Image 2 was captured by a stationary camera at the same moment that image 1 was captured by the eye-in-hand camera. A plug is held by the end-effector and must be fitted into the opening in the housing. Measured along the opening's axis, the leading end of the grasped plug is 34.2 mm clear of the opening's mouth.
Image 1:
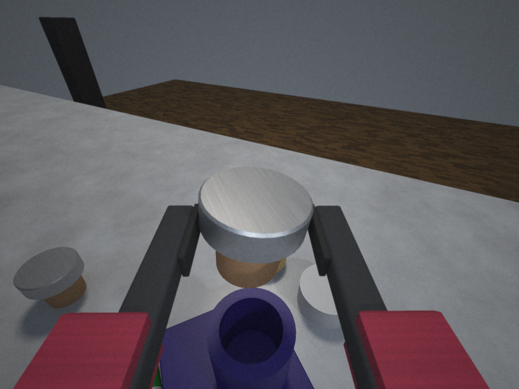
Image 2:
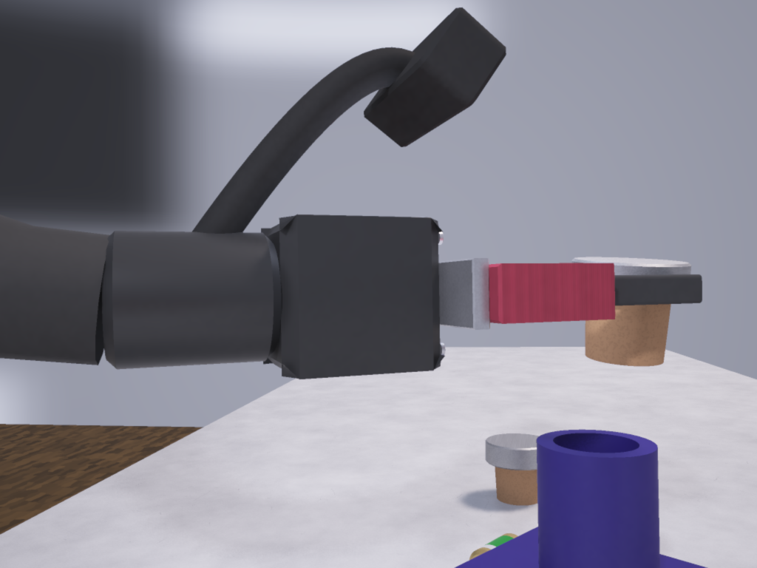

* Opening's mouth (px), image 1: (251, 327)
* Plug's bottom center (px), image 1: (247, 260)
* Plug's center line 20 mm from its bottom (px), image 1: (251, 232)
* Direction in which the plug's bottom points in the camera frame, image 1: [-0.13, 0.81, 0.58]
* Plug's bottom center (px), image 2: (623, 358)
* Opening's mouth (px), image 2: (595, 442)
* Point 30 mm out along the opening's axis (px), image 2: (594, 370)
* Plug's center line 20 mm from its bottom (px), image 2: (626, 312)
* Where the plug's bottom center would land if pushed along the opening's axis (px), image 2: (625, 437)
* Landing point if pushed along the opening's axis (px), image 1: (248, 297)
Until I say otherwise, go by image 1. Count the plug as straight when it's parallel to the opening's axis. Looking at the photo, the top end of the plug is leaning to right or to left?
right
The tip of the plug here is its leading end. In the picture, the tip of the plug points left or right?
left
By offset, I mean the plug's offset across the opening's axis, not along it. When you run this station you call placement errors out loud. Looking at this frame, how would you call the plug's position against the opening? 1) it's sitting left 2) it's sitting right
1
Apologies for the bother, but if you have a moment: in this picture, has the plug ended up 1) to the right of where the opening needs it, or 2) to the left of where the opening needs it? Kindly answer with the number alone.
2
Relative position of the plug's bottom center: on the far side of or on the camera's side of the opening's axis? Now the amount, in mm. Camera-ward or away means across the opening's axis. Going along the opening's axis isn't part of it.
17 mm to the far side
